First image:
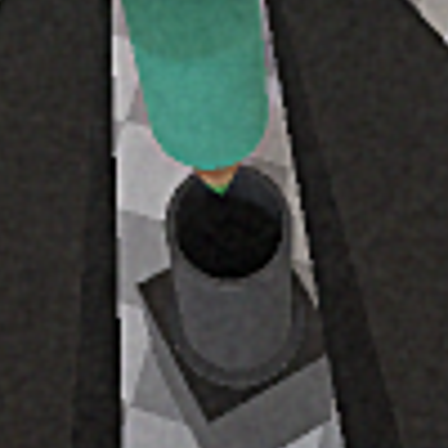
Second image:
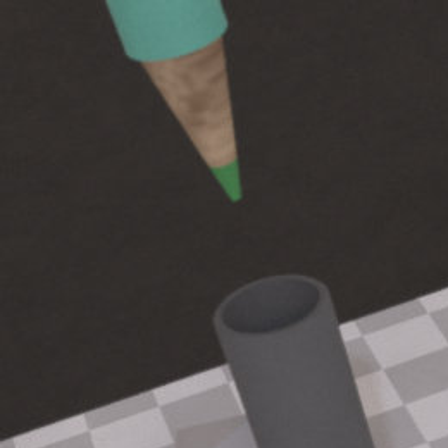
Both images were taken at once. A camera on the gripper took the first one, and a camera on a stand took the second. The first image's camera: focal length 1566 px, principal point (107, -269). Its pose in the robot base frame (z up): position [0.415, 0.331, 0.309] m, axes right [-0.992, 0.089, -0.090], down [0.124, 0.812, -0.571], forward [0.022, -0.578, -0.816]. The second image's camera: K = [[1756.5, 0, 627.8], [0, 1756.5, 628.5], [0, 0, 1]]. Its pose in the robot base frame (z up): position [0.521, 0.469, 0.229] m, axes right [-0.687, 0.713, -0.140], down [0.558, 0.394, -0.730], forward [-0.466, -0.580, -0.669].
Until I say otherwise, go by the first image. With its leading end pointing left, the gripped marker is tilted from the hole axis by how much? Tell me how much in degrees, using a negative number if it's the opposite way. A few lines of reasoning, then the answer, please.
Leading end at (220, 188)
30 mm back along its center line: (204, 86)
If it were straight, that would be at (212, 96)
The difference has a component of 6.6 px left
At about 9.23 px/mm, that's 6.6 / 9.23 = 0.7 mm
Its top leans asin(0.7 / 30) = 1° that way, so its leading end points right
=> -1
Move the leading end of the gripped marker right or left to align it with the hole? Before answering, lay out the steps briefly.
Leading end at (220, 188), hole at (228, 224)
Gap along the axis ≈ 18.2 mm
Pushed straight in, it lands at (224, 233)
Its miss has a component of 4.5 px left
Scale that way ≈ 7.5 px/mm
Offset = 4.5 / 7.5 = 0.6 mm
=> right
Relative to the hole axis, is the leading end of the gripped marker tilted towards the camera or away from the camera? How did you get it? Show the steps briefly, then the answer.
If it were straight, the gripped marker would be seen about 19° from end-on
It's seen about 21° from end-on
Its top leans 21 - 19 = 2° away from the camera, so its leading end points towards the camera
=> towards
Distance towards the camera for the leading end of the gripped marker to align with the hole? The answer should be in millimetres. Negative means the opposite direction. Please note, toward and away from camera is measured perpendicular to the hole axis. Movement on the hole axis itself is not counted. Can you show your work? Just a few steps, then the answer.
The first image: leading end at (220, 188), hole at (228, 224)
The second image: leading end at (236, 198), hole at (270, 305)
Let g be the gap along the axis, d the offset away from the first image's camera, and s the offset to the right in the first image
s ≈ -0.6 mm
In the first image it looks 4.3 mm out along the axis: 0.3 g + 0.95 d = 4.3
In the second image it looks 15.2 mm out along the axis: 0.87 g + 0.44 d + 0.21 s = 15.2
Solving: g = 18.2 mm, d = -1.2 mm
=> -1.2
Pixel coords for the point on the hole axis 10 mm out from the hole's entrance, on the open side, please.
(226, 199)
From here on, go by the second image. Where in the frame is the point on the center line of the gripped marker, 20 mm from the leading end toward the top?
(185, 61)
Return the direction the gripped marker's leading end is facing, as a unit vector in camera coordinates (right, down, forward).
[0.18, 0.73, 0.65]
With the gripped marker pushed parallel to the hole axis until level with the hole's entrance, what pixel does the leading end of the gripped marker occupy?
(272, 310)
